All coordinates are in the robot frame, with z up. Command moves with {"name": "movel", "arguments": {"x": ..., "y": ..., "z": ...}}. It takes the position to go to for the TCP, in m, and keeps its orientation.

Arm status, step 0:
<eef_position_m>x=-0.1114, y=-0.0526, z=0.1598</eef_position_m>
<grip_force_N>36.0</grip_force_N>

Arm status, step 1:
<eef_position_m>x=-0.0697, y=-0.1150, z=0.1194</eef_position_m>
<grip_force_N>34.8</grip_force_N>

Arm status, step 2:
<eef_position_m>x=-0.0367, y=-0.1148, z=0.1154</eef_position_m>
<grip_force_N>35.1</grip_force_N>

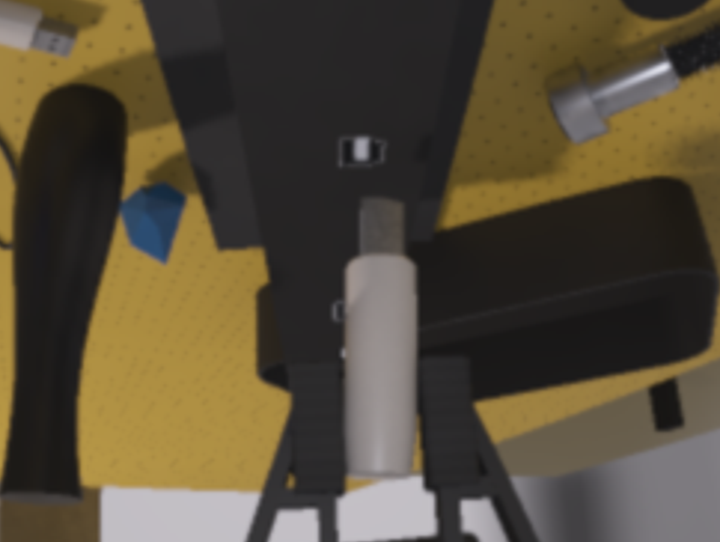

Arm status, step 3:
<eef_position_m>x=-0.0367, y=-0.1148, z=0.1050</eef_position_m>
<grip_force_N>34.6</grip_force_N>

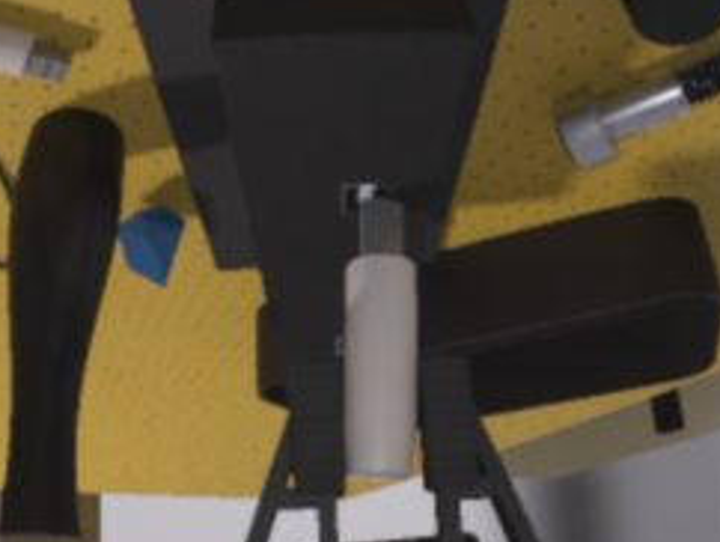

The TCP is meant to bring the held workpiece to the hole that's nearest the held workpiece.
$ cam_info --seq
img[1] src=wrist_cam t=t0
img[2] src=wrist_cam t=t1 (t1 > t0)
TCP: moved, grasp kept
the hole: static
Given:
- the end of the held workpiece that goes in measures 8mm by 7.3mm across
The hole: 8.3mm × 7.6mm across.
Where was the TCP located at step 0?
x=-0.1114, y=-0.0526, z=0.1598
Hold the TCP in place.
{"name": "movel", "arguments": {"x": -0.0367, "y": -0.1148, "z": 0.1050}}
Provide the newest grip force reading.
34.6 N
